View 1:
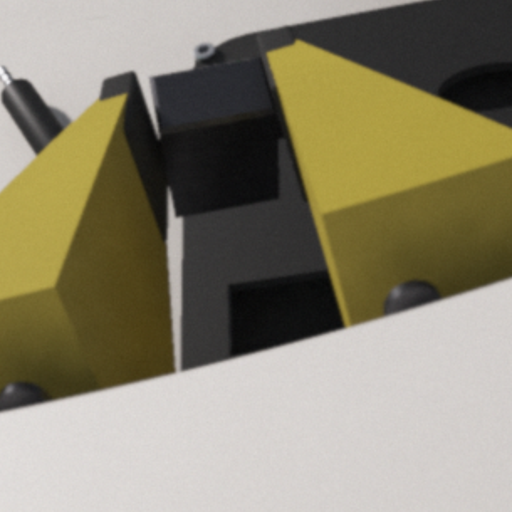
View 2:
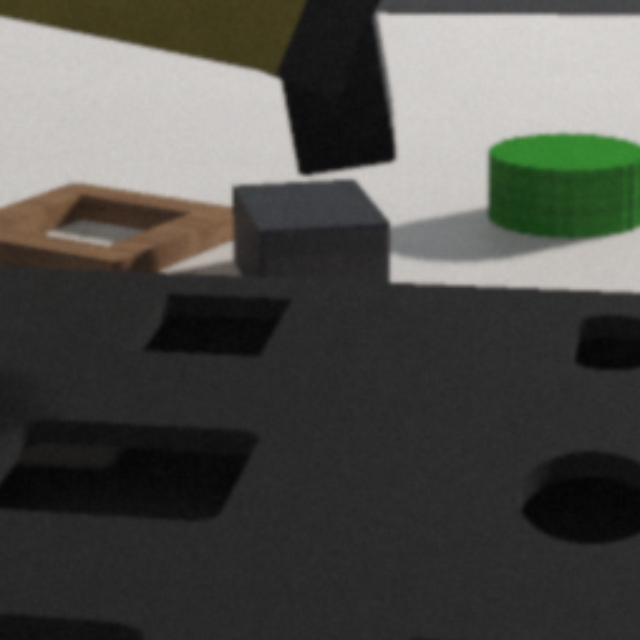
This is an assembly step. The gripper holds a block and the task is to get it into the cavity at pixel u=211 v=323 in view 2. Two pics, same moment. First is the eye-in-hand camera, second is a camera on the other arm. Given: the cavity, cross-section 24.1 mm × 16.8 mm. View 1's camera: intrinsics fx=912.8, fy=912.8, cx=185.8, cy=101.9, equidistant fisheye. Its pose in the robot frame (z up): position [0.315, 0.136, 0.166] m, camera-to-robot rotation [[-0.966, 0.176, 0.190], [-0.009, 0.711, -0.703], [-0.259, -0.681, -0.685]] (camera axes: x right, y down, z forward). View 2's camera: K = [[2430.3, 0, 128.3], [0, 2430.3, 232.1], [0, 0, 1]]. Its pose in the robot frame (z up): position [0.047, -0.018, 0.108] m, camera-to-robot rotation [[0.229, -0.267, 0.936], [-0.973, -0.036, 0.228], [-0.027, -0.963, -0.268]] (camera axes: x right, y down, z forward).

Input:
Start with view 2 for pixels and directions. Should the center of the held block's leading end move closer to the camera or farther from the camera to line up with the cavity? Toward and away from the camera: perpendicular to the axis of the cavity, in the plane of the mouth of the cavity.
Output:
Closer

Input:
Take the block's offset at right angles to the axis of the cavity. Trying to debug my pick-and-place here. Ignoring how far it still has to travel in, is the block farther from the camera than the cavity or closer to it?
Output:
Farther

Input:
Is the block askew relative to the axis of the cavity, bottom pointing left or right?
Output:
Right

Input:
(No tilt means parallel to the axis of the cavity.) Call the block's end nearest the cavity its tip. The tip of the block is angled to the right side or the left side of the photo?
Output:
It is angled to the right side.

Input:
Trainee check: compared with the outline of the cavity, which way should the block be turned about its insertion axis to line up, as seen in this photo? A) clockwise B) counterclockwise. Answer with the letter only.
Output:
A

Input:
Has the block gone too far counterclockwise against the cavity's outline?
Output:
Yes

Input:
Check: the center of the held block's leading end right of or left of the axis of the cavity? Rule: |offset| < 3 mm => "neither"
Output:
Right

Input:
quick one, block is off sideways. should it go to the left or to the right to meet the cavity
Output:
to the left

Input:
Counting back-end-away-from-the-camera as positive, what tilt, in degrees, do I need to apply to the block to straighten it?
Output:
8.4 degrees

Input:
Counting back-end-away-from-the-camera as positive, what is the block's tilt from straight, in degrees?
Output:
-8.4 degrees
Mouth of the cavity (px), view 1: (288, 311)
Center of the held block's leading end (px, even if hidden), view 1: (221, 183)
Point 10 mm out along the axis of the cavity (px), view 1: (279, 284)
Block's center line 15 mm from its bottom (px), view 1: (217, 138)
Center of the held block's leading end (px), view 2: (347, 142)
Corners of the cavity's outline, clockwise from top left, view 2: (167, 293), (292, 298), (259, 356), (125, 350)
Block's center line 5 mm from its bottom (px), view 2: (341, 106)
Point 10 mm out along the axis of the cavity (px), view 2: (210, 248)
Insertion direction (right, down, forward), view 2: [0.03, 0.96, 0.27]
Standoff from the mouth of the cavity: 22.3 mm
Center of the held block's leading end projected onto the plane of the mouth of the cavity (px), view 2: (348, 311)
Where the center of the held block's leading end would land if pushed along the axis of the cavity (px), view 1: (246, 249)

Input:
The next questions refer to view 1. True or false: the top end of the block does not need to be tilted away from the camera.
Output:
False

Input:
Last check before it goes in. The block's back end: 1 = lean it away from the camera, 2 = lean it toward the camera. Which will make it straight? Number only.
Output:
1

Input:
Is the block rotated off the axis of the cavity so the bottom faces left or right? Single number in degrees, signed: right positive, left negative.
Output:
-7.7

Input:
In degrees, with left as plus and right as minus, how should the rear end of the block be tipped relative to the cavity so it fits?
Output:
+7.7°

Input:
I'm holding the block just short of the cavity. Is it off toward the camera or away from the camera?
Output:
It's off away from the camera.
